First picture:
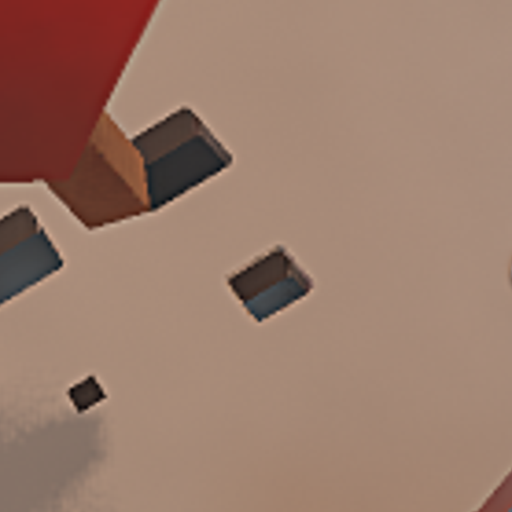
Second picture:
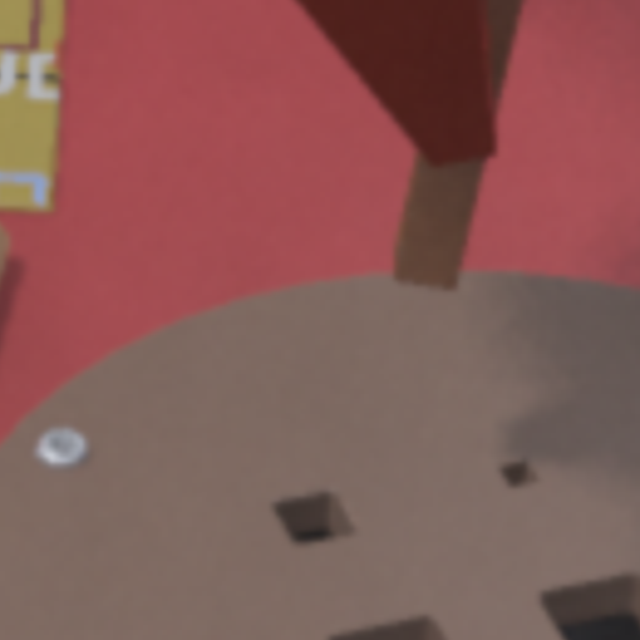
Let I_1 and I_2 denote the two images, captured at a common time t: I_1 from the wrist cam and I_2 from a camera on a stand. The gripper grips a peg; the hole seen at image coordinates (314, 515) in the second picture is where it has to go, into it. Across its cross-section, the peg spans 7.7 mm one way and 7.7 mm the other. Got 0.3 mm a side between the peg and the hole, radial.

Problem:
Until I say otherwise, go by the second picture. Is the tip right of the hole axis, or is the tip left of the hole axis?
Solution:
Right
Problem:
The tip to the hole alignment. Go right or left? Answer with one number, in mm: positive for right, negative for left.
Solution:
-10
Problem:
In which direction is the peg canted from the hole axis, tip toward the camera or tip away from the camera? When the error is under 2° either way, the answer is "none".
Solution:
Toward
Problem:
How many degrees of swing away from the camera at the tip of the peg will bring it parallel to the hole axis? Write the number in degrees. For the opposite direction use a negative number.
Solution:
9
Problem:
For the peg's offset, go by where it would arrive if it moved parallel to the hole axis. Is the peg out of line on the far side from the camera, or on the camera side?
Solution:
On the far side from the camera, 9 mm.
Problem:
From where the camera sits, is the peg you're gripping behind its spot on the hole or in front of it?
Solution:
Behind
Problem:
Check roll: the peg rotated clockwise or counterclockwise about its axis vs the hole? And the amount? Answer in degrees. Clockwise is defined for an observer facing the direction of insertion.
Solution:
Clockwise, 24°
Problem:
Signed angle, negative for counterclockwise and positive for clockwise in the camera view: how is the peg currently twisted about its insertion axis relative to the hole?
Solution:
24°
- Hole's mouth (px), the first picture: (268, 283)
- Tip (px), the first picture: (115, 193)
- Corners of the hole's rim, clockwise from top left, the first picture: (225, 279), (279, 246), (313, 287), (257, 321)
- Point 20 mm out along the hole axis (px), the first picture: (228, 191)
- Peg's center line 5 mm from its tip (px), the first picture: (98, 173)
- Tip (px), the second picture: (424, 271)
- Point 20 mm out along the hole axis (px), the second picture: (327, 394)
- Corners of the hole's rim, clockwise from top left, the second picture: (271, 500), (333, 487), (358, 531), (295, 543)
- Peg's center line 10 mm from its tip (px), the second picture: (440, 201)
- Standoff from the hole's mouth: 34 mm
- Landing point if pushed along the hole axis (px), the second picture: (398, 479)
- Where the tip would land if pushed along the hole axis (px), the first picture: (197, 351)
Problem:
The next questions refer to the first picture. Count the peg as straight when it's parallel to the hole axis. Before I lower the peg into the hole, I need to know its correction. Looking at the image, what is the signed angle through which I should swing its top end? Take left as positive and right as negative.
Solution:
-8°
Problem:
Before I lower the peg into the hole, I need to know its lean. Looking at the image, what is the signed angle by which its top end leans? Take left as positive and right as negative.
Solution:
8°
